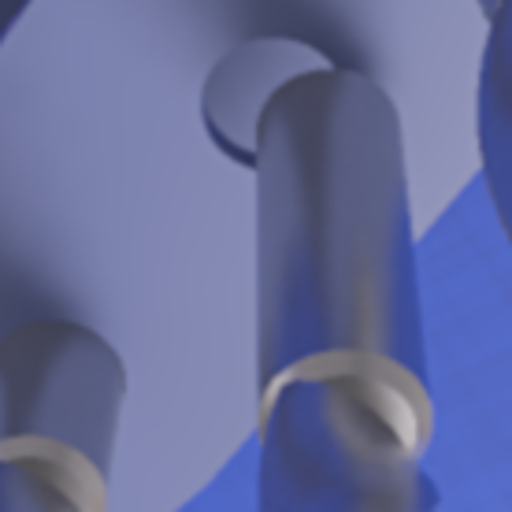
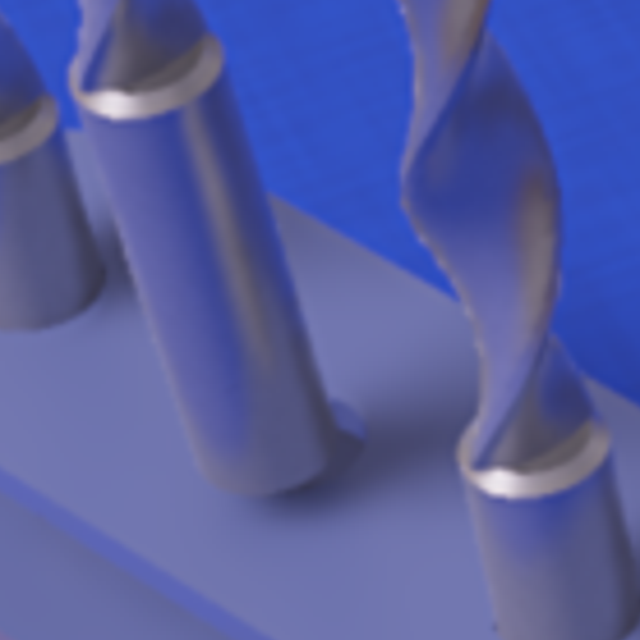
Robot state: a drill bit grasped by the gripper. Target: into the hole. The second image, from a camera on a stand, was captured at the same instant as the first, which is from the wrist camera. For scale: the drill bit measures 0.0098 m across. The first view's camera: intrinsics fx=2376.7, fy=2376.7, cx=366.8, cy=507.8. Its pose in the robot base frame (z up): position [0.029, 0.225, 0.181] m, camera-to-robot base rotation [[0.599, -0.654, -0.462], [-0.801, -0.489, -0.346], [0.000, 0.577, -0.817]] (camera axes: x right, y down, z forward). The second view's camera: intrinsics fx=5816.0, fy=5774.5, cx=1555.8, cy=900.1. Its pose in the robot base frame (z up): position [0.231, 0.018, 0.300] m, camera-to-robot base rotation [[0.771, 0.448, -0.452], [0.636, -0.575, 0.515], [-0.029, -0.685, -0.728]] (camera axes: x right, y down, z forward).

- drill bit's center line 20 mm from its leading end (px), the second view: (201, 239)
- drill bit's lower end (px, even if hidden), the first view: (328, 127)
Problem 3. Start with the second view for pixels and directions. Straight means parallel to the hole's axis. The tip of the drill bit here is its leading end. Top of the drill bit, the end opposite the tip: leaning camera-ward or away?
Camera-ward
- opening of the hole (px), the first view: (274, 106)
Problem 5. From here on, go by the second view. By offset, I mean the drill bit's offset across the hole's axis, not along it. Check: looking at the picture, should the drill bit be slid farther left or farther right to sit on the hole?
Farther right
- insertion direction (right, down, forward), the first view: [0.00, -0.58, 0.82]
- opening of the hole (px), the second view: (293, 443)
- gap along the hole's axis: 0.23 cm
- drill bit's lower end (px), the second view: (270, 455)
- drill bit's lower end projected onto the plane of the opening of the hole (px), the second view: (276, 479)
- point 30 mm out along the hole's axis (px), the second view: (207, 104)
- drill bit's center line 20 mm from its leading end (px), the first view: (337, 283)
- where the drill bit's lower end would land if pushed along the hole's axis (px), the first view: (328, 112)
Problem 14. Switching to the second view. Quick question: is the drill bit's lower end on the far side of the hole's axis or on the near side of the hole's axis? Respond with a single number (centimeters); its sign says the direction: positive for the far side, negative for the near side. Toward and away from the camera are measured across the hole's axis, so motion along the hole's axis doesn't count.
-0.33
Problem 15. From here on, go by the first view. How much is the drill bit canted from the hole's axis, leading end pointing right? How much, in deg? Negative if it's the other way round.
-2
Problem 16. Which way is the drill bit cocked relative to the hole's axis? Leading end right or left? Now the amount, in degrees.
left, 2°
